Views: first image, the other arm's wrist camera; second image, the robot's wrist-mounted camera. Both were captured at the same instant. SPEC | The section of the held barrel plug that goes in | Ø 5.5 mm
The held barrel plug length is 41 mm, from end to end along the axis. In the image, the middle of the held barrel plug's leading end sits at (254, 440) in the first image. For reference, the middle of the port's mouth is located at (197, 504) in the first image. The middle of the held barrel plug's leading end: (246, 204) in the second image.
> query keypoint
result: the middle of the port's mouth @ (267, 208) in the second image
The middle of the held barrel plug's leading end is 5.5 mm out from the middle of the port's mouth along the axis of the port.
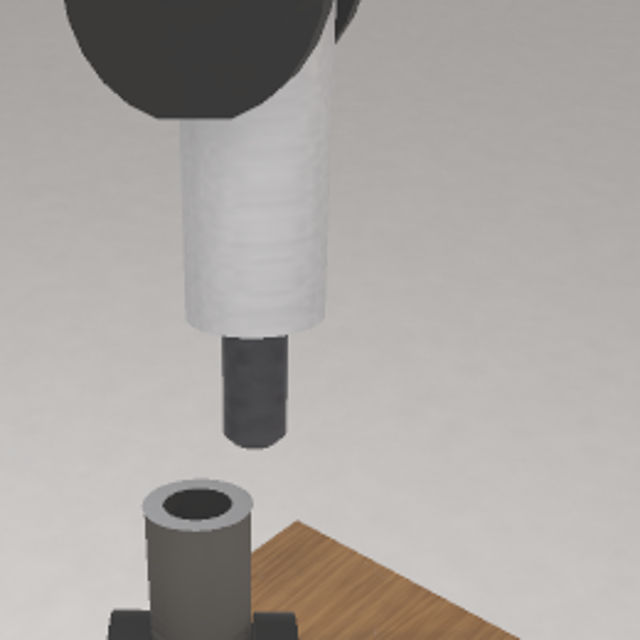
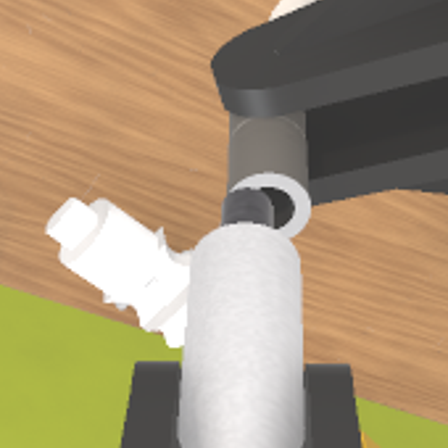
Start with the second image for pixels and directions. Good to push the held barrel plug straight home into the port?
Not yet. Shift the held barrel plug 2.3 mm right and 4.7 mm to the far side. Then slide it straight in.
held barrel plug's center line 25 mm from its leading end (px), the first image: (255, 130)
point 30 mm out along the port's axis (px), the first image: (186, 144)
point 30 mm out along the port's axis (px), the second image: (269, 392)
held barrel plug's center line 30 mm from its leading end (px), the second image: (241, 398)
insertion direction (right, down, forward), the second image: [0.04, -0.69, 0.72]
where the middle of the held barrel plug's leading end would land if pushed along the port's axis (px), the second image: (247, 175)
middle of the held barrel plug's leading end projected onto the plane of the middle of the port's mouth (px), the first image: (254, 497)
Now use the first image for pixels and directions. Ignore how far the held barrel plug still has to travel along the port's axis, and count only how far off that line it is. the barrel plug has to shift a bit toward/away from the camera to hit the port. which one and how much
toward, 1.2 mm
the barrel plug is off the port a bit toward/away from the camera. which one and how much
away, 1.2 mm
